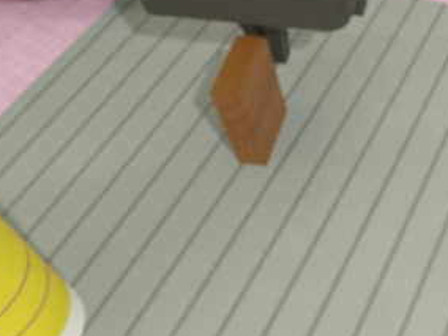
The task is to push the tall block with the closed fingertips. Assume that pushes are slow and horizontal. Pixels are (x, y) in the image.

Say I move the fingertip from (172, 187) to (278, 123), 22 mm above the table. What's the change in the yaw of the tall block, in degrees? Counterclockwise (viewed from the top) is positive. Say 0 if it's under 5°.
33

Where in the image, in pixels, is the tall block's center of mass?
(252, 102)

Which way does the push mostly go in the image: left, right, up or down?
right
